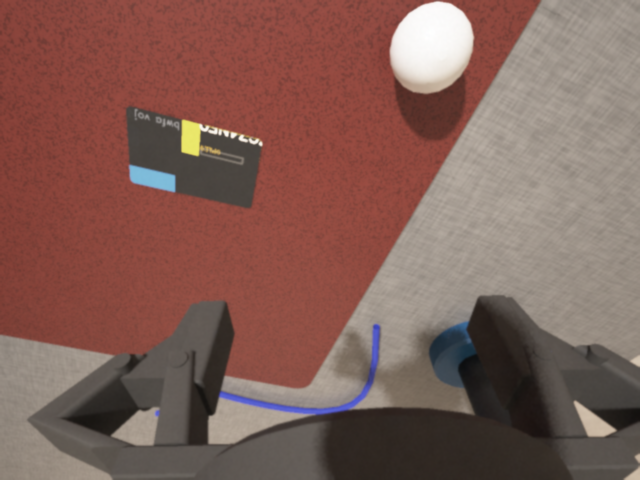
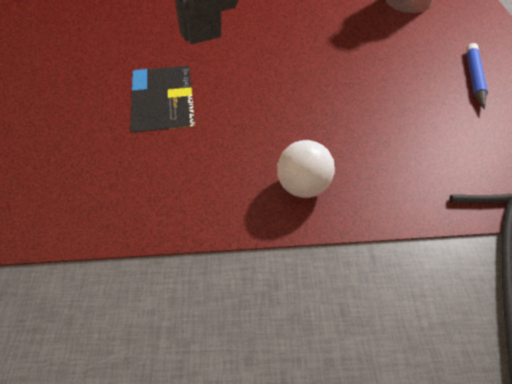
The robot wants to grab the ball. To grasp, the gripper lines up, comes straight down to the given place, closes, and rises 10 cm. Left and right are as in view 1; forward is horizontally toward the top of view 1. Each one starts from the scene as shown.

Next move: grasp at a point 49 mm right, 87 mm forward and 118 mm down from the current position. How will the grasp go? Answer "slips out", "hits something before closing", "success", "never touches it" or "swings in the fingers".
slips out

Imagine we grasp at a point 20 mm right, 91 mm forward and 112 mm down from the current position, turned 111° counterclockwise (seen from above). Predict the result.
A finger hits the ball on the way in.

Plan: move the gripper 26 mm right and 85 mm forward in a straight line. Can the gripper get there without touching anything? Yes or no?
Yes

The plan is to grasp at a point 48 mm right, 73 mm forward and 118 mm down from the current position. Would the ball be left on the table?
No
